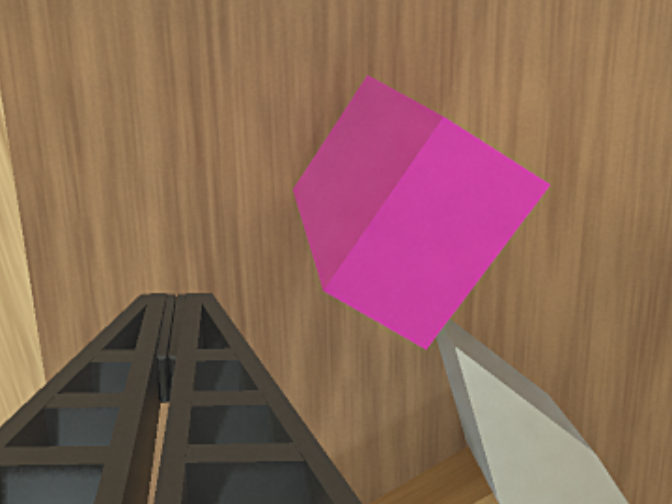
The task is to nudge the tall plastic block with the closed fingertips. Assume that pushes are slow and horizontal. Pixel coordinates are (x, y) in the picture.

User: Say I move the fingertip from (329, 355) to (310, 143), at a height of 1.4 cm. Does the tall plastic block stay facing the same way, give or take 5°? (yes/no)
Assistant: no
